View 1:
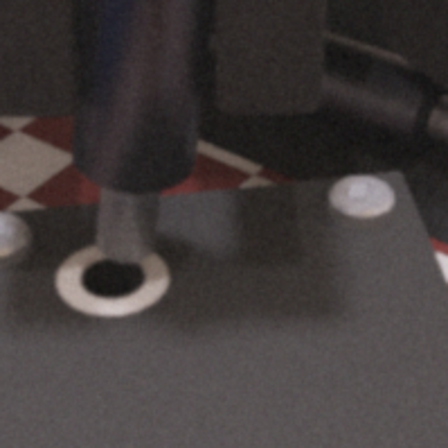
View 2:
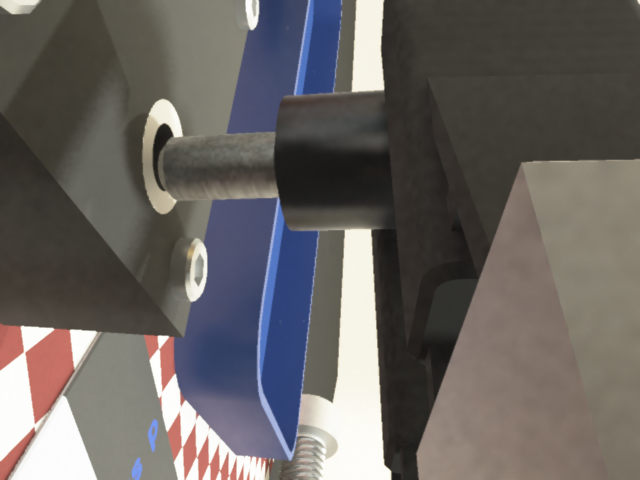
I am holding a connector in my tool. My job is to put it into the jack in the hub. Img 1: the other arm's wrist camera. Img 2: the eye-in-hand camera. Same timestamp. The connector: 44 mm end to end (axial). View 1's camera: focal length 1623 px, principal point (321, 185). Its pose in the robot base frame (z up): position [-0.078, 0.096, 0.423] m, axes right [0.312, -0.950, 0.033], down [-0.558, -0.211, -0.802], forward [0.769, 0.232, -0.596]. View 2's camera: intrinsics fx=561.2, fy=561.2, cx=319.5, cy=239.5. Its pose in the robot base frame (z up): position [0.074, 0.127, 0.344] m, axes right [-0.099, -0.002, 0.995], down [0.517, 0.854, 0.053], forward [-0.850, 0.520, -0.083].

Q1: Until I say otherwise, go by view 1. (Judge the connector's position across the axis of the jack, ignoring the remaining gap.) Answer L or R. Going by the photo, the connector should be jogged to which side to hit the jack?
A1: L
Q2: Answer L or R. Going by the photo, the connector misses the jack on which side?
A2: R
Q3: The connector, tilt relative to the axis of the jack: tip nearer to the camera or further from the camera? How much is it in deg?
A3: Further, 1 deg
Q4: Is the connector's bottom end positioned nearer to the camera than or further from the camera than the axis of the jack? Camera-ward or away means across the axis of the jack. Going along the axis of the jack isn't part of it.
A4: Further
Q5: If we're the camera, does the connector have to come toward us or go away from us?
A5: toward us
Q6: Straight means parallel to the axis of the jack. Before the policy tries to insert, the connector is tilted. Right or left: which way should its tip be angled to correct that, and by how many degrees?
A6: Right, 6 degrees
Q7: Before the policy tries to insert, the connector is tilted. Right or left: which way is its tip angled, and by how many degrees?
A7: Left, 6 degrees
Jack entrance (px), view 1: (112, 278)
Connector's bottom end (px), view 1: (125, 250)
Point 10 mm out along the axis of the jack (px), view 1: (108, 192)
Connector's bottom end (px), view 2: (167, 169)
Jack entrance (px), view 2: (164, 157)
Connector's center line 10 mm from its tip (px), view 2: (279, 164)
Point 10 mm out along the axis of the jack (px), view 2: (272, 162)
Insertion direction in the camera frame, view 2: [-1.00, -0.05, 0.08]
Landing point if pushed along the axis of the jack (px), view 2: (153, 168)
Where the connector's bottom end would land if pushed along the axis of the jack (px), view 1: (126, 260)
